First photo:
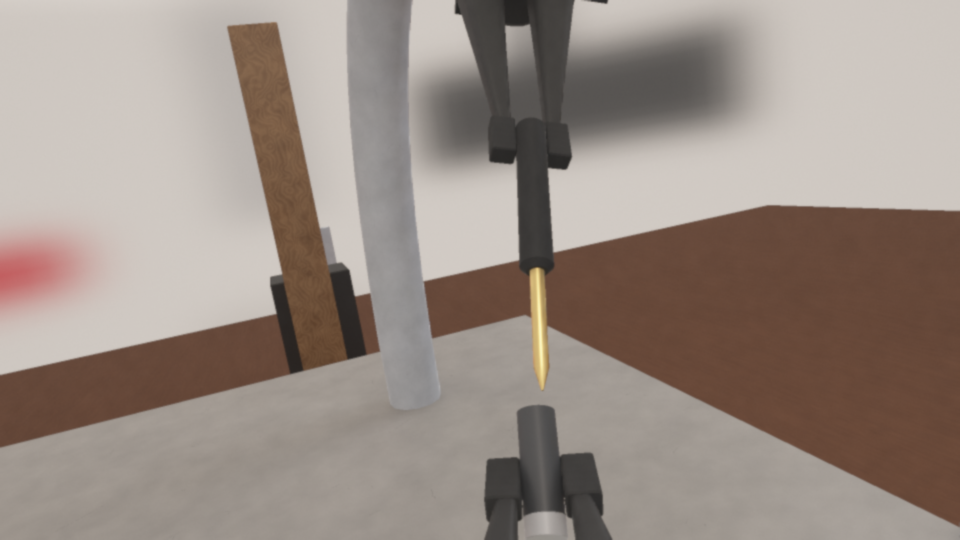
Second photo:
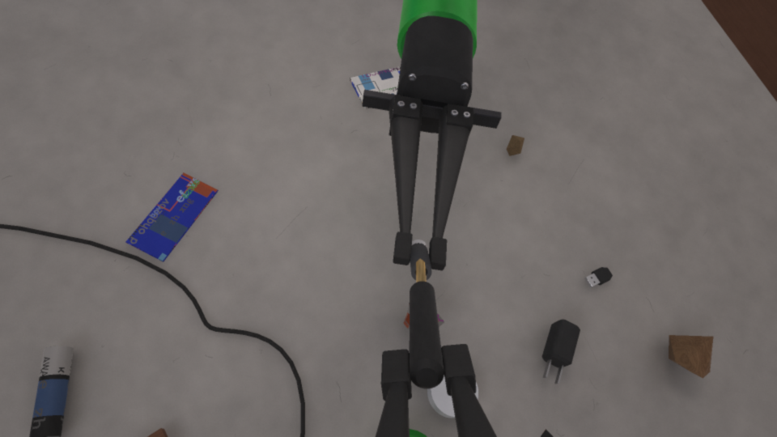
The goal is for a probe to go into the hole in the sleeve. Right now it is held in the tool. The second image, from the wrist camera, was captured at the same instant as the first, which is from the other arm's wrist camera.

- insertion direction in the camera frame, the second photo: [0.01, -0.32, 0.95]

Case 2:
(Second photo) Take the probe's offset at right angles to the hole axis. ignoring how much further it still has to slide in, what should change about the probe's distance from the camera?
make it farther

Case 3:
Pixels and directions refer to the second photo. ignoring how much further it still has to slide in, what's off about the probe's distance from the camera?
it's too close
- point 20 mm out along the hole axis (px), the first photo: [530, 348]
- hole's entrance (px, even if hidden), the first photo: [535, 412]
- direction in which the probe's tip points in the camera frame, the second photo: [0.04, -0.28, 0.96]
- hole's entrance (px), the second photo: [421, 272]
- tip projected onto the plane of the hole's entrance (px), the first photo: [543, 399]
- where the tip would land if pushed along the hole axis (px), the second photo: [419, 257]
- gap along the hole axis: 0.0027 m
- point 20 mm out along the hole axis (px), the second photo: [423, 290]
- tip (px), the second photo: [420, 259]

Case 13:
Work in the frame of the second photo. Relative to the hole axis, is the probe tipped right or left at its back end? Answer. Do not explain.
left
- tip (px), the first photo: [542, 390]
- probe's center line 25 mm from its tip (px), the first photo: [538, 309]
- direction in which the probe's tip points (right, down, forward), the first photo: [-0.01, 0.84, -0.54]

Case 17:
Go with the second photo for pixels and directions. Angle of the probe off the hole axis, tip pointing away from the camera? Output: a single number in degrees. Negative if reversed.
3

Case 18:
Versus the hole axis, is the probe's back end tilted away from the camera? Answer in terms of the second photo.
no
